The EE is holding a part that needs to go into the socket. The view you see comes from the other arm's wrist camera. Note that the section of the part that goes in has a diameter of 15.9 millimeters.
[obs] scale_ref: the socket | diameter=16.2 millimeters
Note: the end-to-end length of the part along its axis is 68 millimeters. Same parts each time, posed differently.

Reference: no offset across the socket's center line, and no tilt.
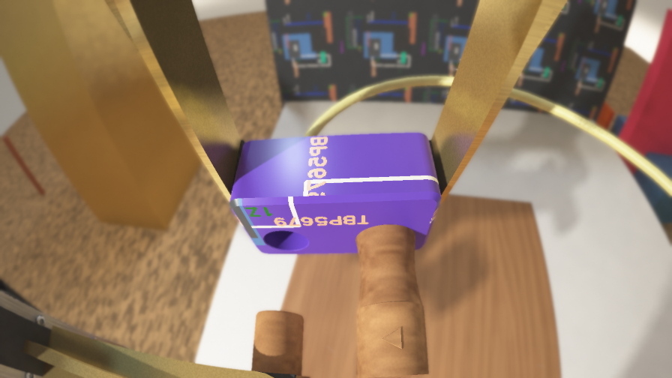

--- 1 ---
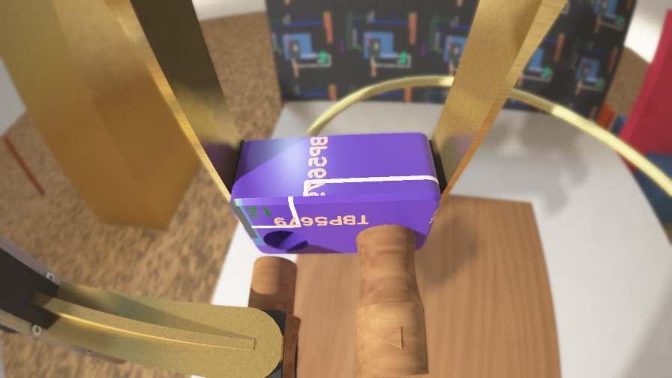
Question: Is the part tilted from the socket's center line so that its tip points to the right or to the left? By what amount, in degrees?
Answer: 1 degree right
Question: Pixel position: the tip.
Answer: (275, 264)
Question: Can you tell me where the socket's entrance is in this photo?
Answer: (286, 241)

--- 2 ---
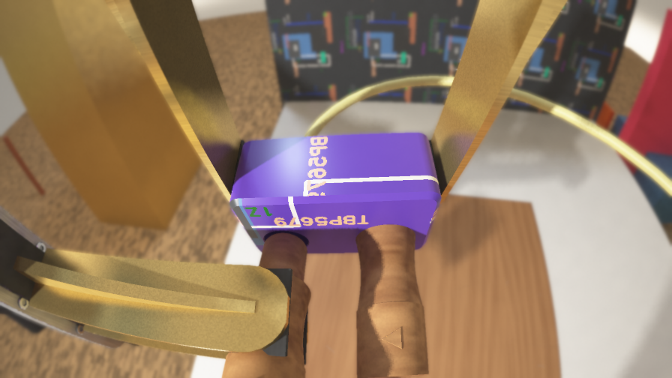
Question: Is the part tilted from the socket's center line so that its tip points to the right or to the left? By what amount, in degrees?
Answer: 4 degrees right
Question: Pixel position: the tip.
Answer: (285, 248)
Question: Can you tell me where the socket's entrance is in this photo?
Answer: (286, 241)

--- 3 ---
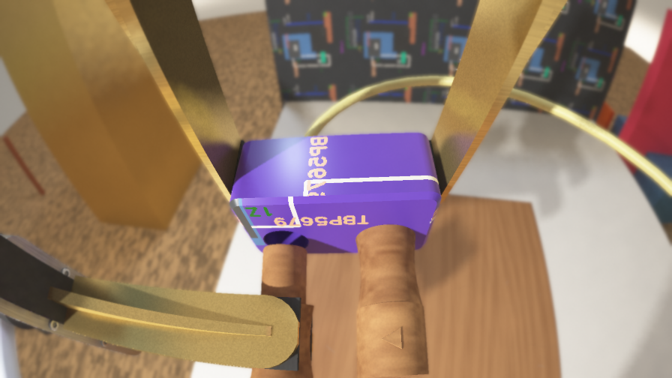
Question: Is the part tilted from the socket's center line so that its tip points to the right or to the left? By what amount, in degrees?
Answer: 3 degrees left
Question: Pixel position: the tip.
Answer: (285, 249)
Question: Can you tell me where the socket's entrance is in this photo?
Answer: (286, 241)
